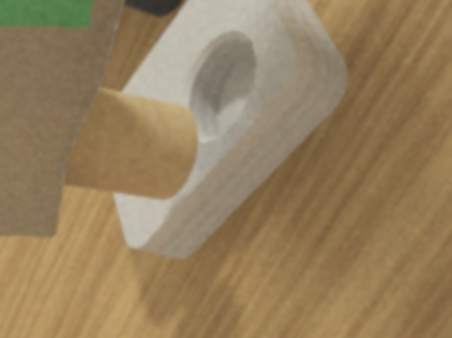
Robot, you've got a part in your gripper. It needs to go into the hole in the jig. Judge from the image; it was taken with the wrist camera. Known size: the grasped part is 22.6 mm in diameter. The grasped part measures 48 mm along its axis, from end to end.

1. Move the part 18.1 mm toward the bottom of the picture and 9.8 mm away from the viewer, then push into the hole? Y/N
No. That move goes the wrong way. Tilt the part's tail end 5° toward the top of the picture, pivoting on its tip. Move the part 18.1 mm toward the top of the picture and 9.8 mm away from the viewer. Then slide it straight in.
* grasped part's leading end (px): (168, 152)
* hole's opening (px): (216, 86)
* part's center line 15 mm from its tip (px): (112, 142)
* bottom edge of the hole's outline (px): (198, 135)
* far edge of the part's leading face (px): (144, 142)
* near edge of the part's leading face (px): (194, 163)
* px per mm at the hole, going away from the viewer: 2.3
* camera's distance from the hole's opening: 20.8 cm
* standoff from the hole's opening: 12.5 mm
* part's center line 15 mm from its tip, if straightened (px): (113, 136)
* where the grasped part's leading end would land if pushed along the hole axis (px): (211, 165)
